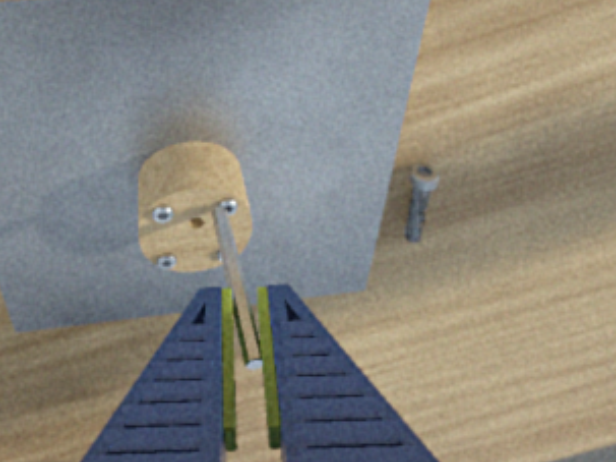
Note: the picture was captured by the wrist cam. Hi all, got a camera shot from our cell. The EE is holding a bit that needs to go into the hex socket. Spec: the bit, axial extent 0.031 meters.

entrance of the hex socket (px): (196, 223)
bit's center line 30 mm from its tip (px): (253, 358)
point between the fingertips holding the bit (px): (244, 296)
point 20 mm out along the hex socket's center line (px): (207, 312)
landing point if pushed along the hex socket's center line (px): (218, 204)
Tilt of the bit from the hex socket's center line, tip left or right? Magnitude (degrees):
left, 3°
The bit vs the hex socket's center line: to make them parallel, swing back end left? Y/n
yes
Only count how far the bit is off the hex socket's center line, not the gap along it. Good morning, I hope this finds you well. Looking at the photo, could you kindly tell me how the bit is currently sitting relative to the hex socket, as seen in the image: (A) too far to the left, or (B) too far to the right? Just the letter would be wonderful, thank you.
B
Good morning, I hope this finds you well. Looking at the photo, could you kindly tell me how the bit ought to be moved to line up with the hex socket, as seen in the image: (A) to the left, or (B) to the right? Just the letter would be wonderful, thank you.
A
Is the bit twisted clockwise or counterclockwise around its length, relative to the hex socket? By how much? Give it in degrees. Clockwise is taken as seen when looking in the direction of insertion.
Hard to tell from this view: somewhere between 4° clockwise and 41° counterclockwise. A closer look or another angle would help.
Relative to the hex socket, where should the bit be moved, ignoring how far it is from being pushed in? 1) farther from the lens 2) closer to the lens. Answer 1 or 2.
1
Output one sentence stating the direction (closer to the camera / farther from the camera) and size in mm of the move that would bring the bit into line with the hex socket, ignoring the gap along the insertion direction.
Move it 4.6 mm farther from the camera.
